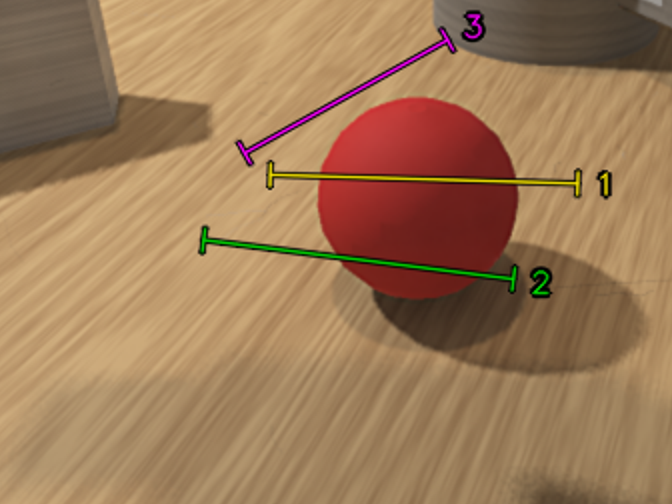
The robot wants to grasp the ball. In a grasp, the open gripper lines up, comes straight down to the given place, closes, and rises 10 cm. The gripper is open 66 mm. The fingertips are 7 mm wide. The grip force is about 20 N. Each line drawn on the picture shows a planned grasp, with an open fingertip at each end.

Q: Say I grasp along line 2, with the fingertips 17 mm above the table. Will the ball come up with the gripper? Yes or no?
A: No
